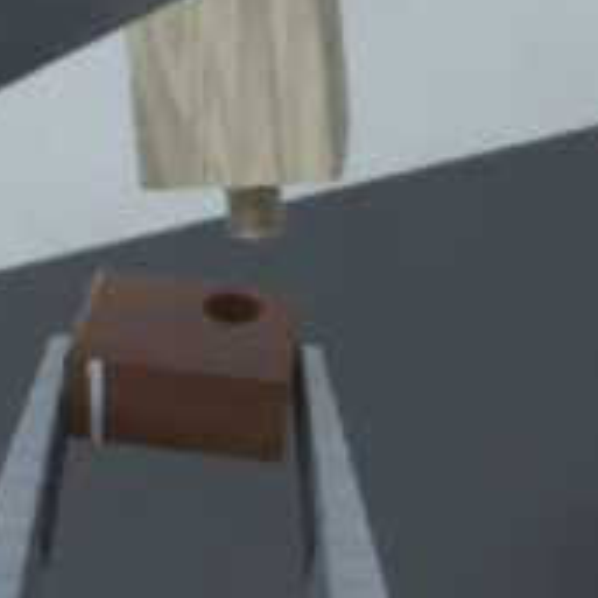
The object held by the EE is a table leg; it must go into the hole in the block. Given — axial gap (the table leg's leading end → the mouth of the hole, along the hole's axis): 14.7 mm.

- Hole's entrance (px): (232, 308)
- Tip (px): (256, 228)
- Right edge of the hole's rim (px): (261, 310)
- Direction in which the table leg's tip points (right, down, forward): [0.09, 0.86, 0.50]
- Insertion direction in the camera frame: [-0.07, 0.79, 0.60]
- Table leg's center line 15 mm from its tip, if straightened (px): (266, 125)
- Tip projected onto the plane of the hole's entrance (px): (248, 318)
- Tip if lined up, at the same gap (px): (239, 219)

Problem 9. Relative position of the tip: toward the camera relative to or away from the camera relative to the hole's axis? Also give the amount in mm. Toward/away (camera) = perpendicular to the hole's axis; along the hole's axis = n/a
2 mm toward

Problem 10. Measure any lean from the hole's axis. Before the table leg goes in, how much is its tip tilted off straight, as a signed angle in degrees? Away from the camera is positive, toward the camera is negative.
-7°

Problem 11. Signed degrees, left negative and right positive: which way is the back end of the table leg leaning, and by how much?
-9°

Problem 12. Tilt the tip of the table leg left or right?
Left
